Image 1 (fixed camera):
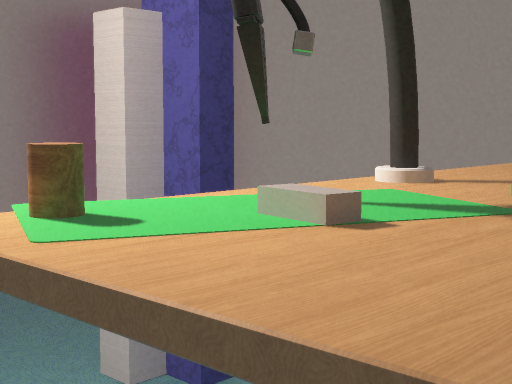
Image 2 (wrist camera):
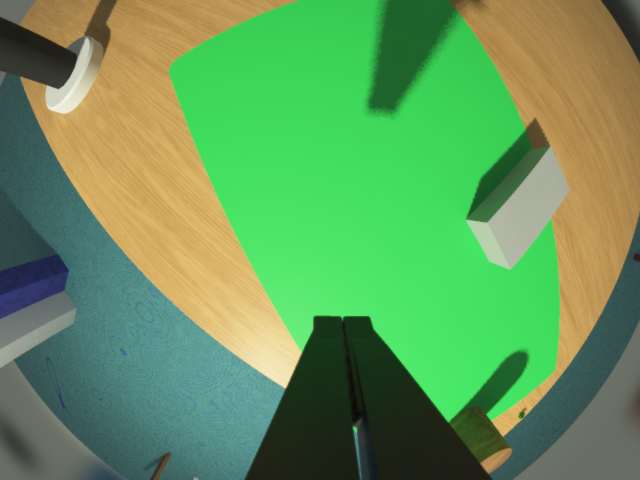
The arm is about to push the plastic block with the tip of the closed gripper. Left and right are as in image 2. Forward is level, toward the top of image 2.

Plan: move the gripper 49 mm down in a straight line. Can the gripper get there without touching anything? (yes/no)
yes
